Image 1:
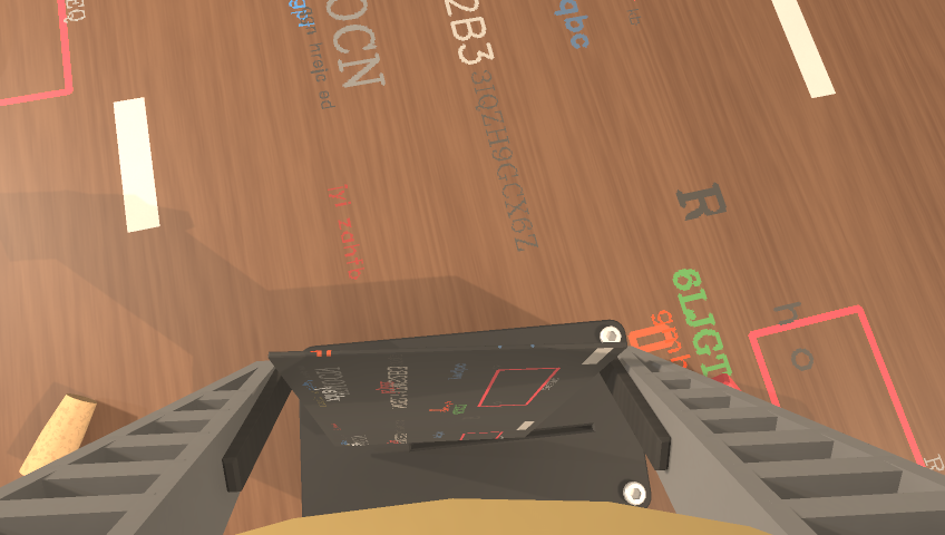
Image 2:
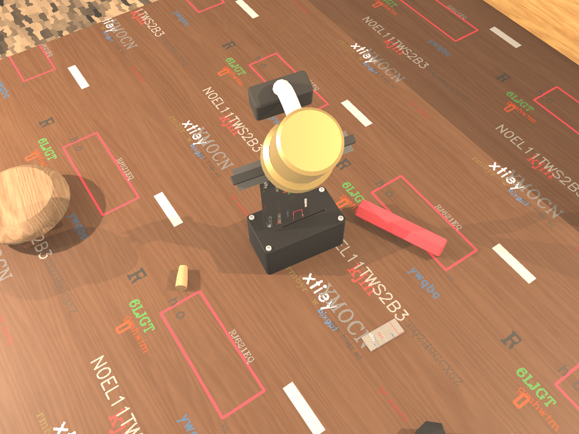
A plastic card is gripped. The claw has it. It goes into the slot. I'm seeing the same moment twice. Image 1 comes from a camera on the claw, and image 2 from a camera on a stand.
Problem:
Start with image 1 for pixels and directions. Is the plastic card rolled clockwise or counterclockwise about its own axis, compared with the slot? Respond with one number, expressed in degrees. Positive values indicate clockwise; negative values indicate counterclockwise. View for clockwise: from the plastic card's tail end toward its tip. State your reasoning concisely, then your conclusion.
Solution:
Across its tip, its midline runs from (340, 444) to (519, 436)
Matched to the slot, that would run from (340, 449) to (519, 431)
So it's rolled about 3° clockwise
Answer: 3
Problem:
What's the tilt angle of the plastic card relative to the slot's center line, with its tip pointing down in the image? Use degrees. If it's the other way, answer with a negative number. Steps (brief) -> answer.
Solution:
Tip at (431, 440)
50 mm back along its center line: (441, 401)
If it were straight, that would be at (430, 454)
The difference has a component of 52.6 px up in the image
At about 5.1 px/mm, that's 52.6 / 5.1 = 10.3 mm
Its tail end leans asin(10.3 / 50) = 12° that way, so its tip points down in the image
Answer: 12
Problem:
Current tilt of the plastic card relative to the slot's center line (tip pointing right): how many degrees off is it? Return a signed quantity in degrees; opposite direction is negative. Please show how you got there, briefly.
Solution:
Tip at (431, 440)
50 mm back along its center line: (441, 401)
If it were straight, that would be at (430, 454)
The difference has a component of 9.6 px right
At about 4.92 px/mm, that's 9.6 / 4.92 = 2.0 mm
Its tail end leans asin(2.0 / 50) = 2° that way, so its tip points left
Answer: -2
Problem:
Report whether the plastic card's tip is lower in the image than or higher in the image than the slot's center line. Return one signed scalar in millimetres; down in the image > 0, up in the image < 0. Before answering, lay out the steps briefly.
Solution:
Tip at (431, 440), slot at (503, 436)
Gap along the axis ≈ 4.3 mm
Pushed straight in, it lands at (431, 439)
Its miss has a component of 2.2 px down in the image
Scale that way ≈ 3.54 px/mm
Offset = 2.2 / 3.54 = 0.6 mm
Answer: 0.6
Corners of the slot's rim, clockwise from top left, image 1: (413, 443), (589, 425), (590, 430), (414, 448)
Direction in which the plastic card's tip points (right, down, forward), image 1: [-0.10, 0.43, 0.90]
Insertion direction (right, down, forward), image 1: [-0.07, 0.24, 0.97]
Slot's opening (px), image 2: (304, 217)
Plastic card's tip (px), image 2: (286, 221)
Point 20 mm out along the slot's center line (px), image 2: (304, 207)
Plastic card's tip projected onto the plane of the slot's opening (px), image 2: (286, 223)
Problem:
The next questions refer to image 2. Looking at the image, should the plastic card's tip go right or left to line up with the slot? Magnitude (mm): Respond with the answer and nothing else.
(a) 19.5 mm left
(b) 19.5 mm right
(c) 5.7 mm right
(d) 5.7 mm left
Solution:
b
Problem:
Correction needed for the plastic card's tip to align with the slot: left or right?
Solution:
Right
